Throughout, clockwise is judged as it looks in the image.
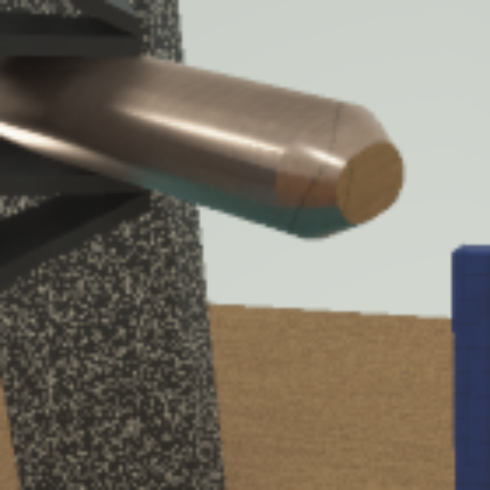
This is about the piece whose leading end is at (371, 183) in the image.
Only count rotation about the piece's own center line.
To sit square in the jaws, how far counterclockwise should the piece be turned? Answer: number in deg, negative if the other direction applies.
-19.7
